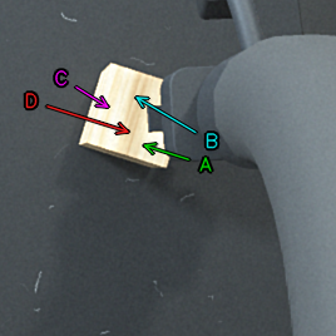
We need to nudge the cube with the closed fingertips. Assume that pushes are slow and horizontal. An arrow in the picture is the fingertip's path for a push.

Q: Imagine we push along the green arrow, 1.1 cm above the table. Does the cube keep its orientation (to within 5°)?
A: No.

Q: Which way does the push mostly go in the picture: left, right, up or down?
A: left

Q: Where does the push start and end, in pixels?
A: From (188, 159) to (144, 145)
